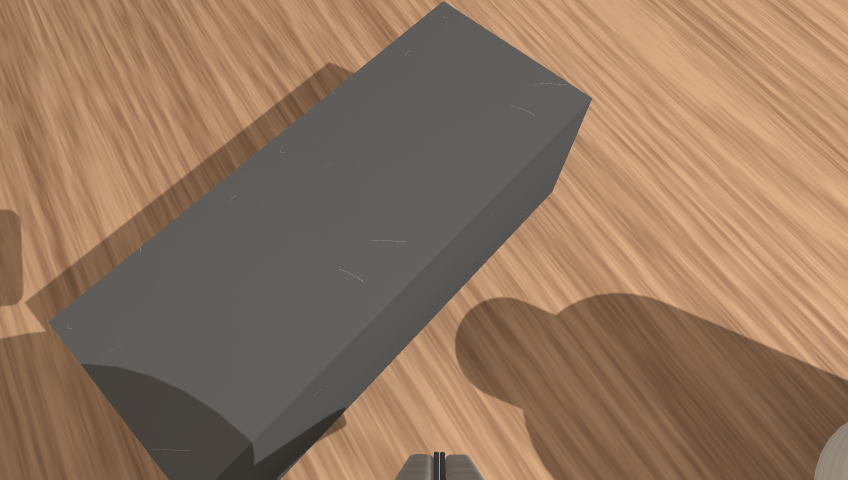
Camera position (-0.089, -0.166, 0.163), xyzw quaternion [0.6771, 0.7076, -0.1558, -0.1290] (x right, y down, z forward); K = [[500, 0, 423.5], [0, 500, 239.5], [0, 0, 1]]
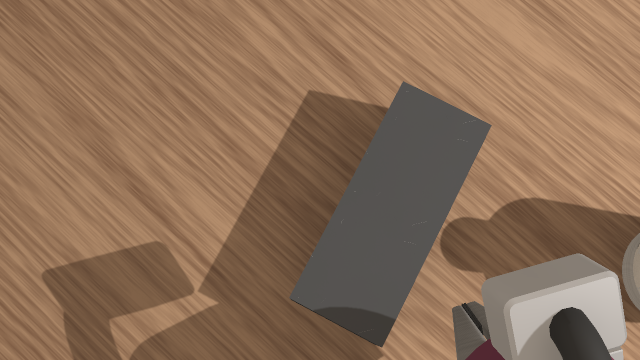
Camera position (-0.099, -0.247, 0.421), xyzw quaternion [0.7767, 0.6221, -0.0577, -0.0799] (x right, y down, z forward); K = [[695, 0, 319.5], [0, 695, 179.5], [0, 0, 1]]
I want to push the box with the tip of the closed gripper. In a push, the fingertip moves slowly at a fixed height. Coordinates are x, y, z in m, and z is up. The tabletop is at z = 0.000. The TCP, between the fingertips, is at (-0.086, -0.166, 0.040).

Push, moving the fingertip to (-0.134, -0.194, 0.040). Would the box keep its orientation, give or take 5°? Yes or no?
No

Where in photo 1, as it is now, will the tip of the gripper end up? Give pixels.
(341, 263)

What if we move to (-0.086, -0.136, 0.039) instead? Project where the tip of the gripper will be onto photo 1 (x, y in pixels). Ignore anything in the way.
(575, 473)

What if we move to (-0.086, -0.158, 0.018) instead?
(470, 465)
